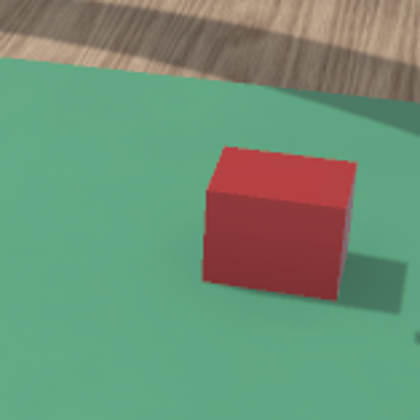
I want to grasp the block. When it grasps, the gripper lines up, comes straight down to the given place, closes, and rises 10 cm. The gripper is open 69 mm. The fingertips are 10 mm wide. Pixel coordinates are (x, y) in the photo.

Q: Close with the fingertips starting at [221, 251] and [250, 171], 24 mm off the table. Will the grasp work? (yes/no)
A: yes
